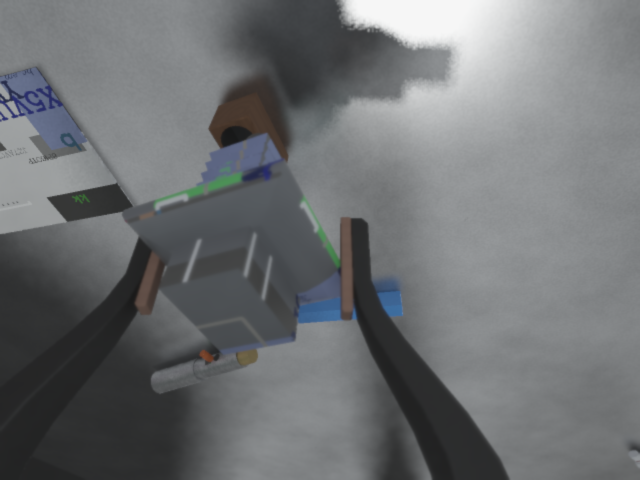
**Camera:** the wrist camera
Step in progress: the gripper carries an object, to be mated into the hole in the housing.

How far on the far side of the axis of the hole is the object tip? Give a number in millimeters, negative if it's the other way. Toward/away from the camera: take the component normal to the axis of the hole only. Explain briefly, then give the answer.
Leading end at [268, 159], hole at [247, 156]
Gap along the axis ≈ 6.5 mm
Pushed straight in, it lands at [272, 146]
Its miss has a component of 16.9 px toward the camera
Scale that way ≈ 2.9 px/mm
Offset = 16.9 / 2.9 = 5.8 mm
Answer: -5.8

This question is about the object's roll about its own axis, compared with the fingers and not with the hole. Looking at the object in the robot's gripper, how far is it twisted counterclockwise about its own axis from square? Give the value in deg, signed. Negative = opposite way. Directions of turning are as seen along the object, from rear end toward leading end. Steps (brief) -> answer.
Across its leading end, its midline runs from [257, 163] to [280, 155]
Square in the fingers, that would run from [255, 159] to [282, 160]
So it's rolled about 24° counterclockwise
Answer: 24

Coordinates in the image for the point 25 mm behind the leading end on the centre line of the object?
[253, 221]

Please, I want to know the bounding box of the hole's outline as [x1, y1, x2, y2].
[220, 126, 272, 184]

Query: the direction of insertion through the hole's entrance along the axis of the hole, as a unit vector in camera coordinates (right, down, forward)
[0.06, -0.70, 0.72]

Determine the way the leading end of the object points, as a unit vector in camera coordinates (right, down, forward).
[0.06, -0.70, 0.72]

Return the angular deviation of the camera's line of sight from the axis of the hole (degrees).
36

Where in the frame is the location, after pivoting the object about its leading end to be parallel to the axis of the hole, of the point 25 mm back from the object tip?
[253, 221]

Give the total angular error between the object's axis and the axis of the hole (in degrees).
0
